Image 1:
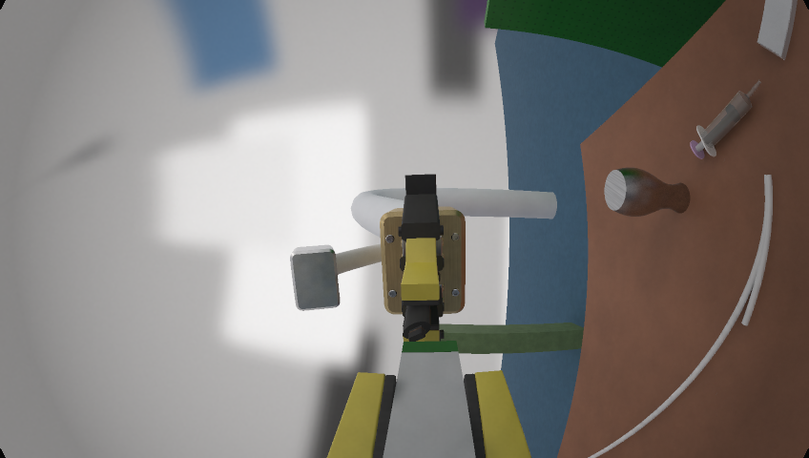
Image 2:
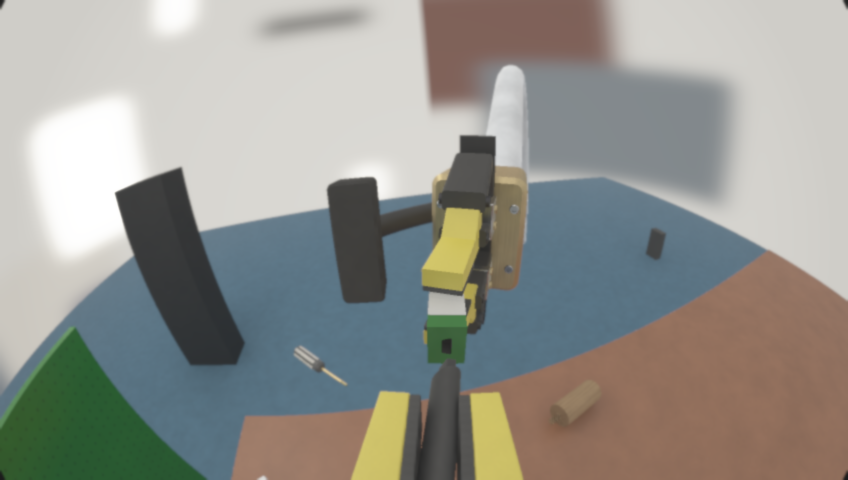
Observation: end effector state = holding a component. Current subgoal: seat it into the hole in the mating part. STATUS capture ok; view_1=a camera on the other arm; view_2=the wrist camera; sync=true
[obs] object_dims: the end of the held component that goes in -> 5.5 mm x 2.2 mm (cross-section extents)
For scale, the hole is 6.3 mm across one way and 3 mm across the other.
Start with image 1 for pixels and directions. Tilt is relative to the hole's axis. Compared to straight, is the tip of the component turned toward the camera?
No
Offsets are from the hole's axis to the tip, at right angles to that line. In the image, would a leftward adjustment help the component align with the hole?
No
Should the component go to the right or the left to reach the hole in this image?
The right
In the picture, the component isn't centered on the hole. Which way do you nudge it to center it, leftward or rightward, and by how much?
Rightward, 4 mm
